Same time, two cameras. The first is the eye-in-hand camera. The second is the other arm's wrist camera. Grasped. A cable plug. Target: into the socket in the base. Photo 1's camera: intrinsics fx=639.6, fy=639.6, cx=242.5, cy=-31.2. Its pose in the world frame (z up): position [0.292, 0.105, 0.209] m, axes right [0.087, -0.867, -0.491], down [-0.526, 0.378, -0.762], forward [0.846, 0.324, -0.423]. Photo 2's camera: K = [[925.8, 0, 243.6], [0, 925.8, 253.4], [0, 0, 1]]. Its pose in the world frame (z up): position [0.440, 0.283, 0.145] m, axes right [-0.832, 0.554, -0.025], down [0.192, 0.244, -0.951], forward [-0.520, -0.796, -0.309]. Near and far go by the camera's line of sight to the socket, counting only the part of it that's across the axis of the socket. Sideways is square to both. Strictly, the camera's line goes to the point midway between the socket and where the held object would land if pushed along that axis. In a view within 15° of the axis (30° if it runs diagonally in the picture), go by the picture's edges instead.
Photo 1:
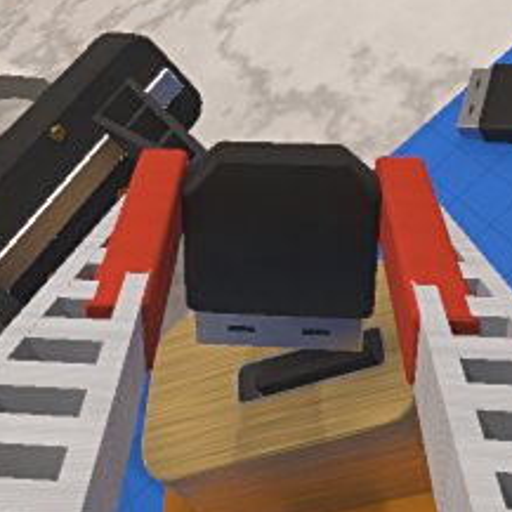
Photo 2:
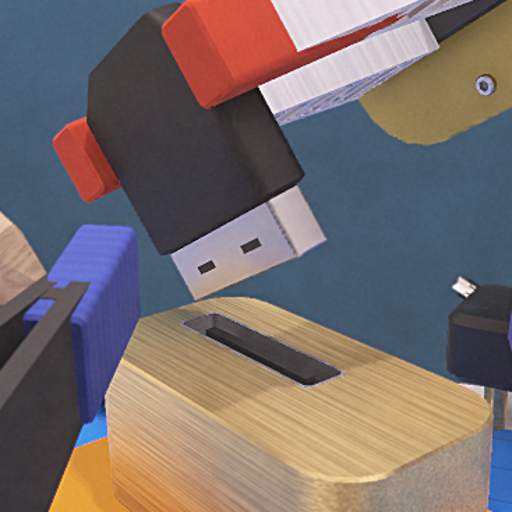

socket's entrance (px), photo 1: x=308, y=365
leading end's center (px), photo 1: x=278, y=334
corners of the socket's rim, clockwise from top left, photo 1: x=239, y=367, x=379, y=326, x=385, y=363, x=238, y=404
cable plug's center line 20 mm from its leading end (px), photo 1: x=279, y=251
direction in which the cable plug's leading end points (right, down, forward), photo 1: [0.01, 0.95, 0.30]
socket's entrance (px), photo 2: x=257, y=346
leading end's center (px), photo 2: x=256, y=272
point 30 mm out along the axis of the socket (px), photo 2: x=252, y=166
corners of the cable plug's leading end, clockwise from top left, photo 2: x=194, y=302, x=222, y=285, x=329, y=238, x=298, y=257
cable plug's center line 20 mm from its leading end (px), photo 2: x=196, y=162
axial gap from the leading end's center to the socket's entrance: 12.8 mm
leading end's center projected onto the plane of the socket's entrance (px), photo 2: x=258, y=346
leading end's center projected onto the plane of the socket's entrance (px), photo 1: x=307, y=366

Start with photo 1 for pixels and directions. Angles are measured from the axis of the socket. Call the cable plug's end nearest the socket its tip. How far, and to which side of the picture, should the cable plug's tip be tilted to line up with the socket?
30° to the right
